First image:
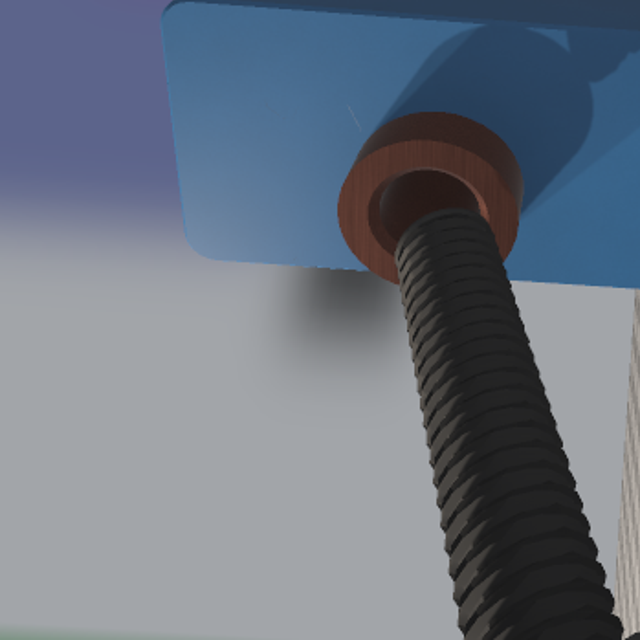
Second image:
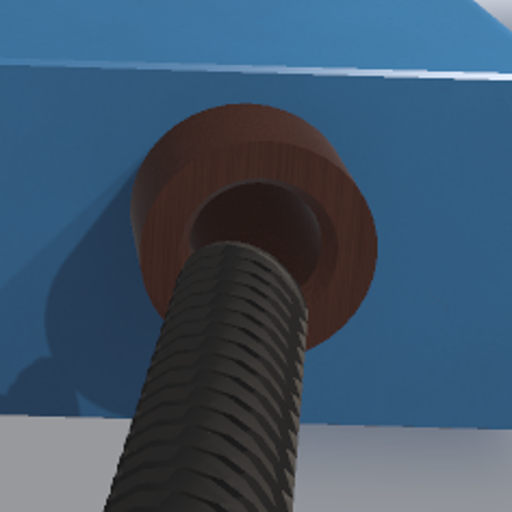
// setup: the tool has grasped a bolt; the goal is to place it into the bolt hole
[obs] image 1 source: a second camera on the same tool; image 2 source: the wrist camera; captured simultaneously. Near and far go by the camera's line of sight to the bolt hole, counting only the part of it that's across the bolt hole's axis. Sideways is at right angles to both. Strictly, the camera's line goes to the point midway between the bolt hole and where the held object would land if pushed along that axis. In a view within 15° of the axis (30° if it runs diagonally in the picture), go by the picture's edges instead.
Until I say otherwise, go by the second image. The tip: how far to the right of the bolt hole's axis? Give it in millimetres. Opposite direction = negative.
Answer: -5

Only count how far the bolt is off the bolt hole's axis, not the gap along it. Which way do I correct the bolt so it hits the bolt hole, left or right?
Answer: right

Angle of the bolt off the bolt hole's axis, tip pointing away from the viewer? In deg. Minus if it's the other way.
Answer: 12

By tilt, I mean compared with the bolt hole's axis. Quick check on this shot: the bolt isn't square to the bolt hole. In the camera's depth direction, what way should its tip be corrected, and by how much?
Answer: Toward the camera, 12°
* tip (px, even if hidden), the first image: [444, 244]
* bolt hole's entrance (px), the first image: [428, 218]
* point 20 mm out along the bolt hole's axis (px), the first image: [406, 285]
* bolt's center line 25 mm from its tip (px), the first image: [469, 346]
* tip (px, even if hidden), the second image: [240, 303]
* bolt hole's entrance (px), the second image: [258, 252]
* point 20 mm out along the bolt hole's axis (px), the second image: [295, 347]
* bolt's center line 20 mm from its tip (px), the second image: [223, 392]
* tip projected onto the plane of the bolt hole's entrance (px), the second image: [226, 260]
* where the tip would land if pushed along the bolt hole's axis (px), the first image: [452, 214]

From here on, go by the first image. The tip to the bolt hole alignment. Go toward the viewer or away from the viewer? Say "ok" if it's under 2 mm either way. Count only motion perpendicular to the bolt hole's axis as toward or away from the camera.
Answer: away
